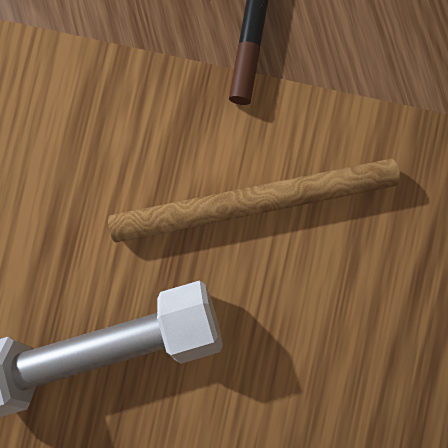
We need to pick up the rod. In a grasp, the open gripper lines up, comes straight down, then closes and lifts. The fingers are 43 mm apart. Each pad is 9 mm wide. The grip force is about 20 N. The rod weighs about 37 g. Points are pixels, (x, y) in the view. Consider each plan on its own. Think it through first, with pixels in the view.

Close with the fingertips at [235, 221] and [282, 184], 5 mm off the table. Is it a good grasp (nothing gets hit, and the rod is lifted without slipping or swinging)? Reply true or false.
Way in: a finger hits the rod at [289, 185].
Answer: false

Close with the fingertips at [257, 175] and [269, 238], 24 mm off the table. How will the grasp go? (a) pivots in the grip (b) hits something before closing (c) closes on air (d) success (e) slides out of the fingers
Way in: clear.
Between the pads: nothing. They close 4 mm short of it.
Answer: c
